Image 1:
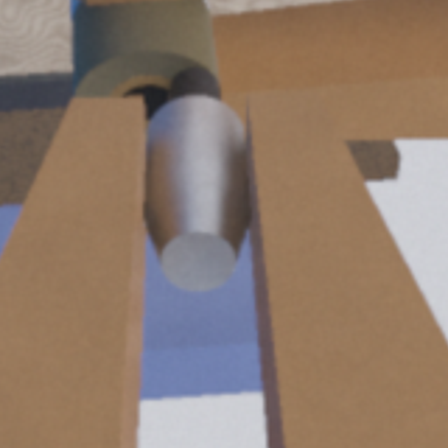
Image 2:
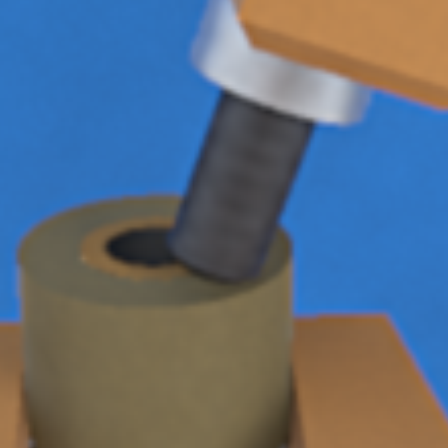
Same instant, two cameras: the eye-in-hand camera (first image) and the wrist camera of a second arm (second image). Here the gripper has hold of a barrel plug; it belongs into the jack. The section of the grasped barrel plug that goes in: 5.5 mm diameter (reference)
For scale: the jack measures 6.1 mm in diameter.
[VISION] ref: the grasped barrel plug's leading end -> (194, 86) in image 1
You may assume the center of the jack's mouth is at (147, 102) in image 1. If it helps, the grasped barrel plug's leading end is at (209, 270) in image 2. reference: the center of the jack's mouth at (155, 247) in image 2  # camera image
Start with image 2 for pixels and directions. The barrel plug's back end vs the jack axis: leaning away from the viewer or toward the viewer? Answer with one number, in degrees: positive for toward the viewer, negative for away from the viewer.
-5

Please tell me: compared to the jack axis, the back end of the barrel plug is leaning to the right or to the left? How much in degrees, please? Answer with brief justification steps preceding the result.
Leading end at (209, 270)
10 mm back along its center line: (269, 103)
If it were straight, that would be at (207, 99)
The difference has a component of 62.6 px to the right
At about 18.75 px/mm, that's 62.6 / 18.75 = 3.3 mm
Its back end leans asin(3.3 / 10) = 19° that way, so its leading end points to the left
Final answer: 19 degrees right

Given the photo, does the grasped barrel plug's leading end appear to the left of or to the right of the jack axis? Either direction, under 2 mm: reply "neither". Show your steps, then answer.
Leading end at (209, 270), jack at (155, 247)
Gap along the axis ≈ 0.8 mm
Pushed straight in, it lands at (209, 283)
Its miss has a component of 53.5 px to the right
Scale that way ≈ 17.4 px/mm
Offset = 53.5 / 17.4 = 3.1 mm
Final answer: Right

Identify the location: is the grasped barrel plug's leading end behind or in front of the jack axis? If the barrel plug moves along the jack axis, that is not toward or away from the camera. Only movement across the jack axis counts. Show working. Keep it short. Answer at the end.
Image 2: leading end at (209, 270), jack at (155, 247)
Image 1: leading end at (194, 86), jack at (147, 102)
Let g be the gap along the axis, d the offset away from image 2's camera, and s the offset to the right in image 2
s ≈ 3.1 mm
In image 2 it looks -1.4 mm out along the axis: 0.91 g + 0.41 d - 0.01 s = -1.4
In image 1 it looks 5.2 mm across the axis (right is positive): -1.0 d + 0.04 s = 5.2
Solving: g = 0.8 mm, d = -5.1 mm
Final answer: In front
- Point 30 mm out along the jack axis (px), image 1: (167, 342)
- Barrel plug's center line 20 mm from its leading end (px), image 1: (196, 188)
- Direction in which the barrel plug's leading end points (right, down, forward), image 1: [0.05, -0.51, 0.86]
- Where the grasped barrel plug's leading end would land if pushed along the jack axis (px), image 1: (193, 80)

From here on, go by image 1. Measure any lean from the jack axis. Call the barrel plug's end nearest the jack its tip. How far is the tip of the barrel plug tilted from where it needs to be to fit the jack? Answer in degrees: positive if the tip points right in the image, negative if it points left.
+3°

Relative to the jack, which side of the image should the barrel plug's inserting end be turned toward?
Left
